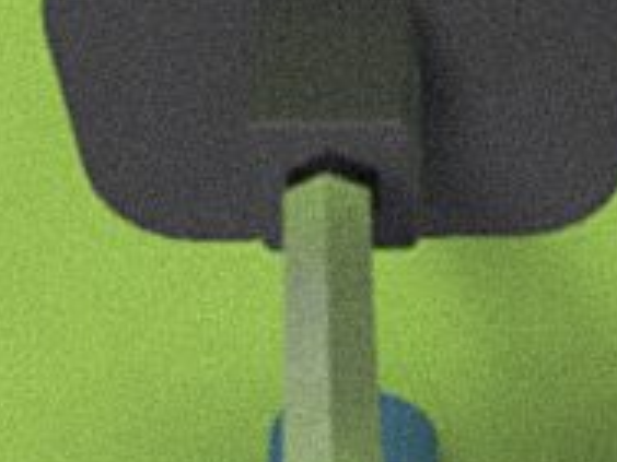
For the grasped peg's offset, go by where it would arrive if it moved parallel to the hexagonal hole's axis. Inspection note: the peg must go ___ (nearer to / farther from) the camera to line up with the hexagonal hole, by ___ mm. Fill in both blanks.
Farther from, 5.6 mm
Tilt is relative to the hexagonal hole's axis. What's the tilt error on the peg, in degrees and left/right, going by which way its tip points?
3.9° left
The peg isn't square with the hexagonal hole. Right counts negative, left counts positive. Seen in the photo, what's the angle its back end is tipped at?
-3.9°
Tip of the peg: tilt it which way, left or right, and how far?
3.9° to the right
